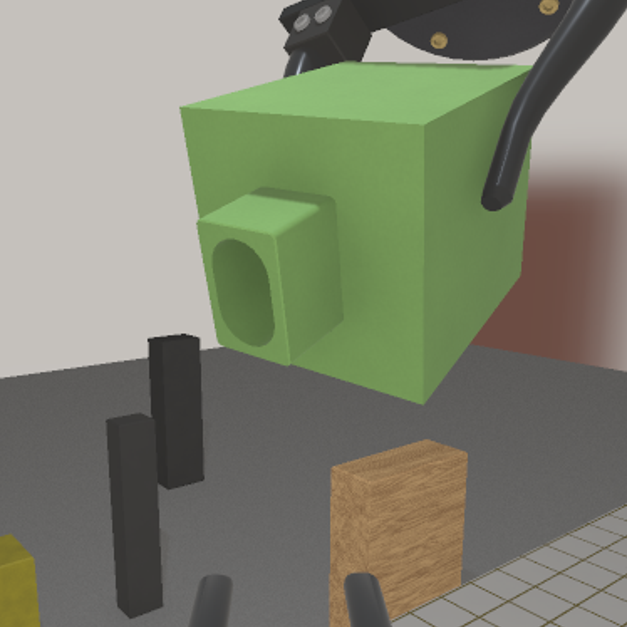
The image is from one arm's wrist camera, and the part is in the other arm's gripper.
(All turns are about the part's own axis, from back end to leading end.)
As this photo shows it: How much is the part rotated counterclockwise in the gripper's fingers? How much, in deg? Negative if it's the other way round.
-15

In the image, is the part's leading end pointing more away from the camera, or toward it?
toward

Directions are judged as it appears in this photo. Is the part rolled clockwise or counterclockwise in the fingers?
clockwise
